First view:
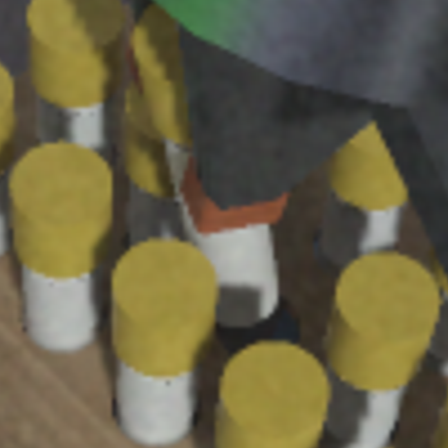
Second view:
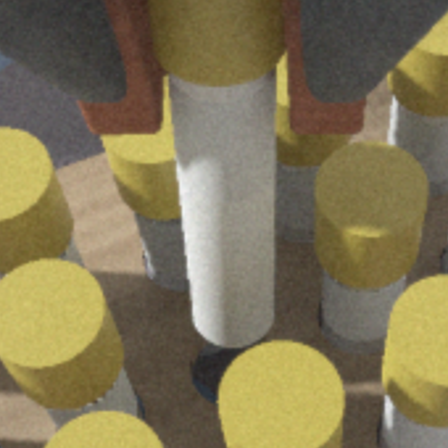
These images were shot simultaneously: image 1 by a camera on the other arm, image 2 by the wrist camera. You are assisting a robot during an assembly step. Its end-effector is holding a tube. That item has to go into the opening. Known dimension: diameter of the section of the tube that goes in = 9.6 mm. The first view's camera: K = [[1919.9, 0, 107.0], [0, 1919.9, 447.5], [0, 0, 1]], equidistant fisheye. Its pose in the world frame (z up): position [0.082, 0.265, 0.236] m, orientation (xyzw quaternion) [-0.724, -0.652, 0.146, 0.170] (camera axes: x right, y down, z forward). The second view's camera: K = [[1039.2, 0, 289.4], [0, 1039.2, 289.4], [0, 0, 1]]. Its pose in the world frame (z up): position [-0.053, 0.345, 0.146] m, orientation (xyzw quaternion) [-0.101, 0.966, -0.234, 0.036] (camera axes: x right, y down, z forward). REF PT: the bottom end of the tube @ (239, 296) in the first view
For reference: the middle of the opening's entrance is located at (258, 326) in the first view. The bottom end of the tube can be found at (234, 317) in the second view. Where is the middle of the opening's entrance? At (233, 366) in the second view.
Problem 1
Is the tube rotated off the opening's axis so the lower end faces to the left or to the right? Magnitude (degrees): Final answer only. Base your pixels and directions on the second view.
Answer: Left, 4°

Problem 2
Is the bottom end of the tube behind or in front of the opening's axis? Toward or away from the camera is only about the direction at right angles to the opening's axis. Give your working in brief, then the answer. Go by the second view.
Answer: The second view: lower end at (234, 317), opening at (233, 366)
The first view: lower end at (239, 296), opening at (258, 326)
Let g be the gap along the axis, d the offset away from the second view's camera, and s the offset to the right in the second view
s ≈ 1.0 mm
In the second view it looks 5.6 mm out along the axis: 0.4 g + 0.92 d - 0.01 s = 5.6
In the first view it looks 3.2 mm out along the axis: 0.5 g - 0.54 d + 0.68 s = 3.2
Solving: g = 7.9 mm, d = 2.7 mm
Answer: Behind

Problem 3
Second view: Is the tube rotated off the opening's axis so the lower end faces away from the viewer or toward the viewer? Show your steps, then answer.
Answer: Lower end at (234, 317)
30 mm back along its center line: (224, 134)
If it were straight, that would be at (211, 174)
The difference has a component of 40.1 px away from the viewer
At about 8.89 px/mm, that's 40.1 / 8.89 = 4.5 mm
Its back end leans asin(4.5 / 30) = 9° that way, so its lower end points toward the viewer
Answer: Toward
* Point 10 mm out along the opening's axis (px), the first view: (264, 285)
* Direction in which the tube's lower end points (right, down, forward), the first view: [0.15, 0.42, 0.90]
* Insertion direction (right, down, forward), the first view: [-0.01, 0.44, 0.90]
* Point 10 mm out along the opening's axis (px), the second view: (227, 331)
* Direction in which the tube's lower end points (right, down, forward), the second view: [-0.01, 0.59, 0.80]
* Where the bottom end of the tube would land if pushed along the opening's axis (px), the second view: (238, 345)
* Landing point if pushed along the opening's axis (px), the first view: (235, 328)
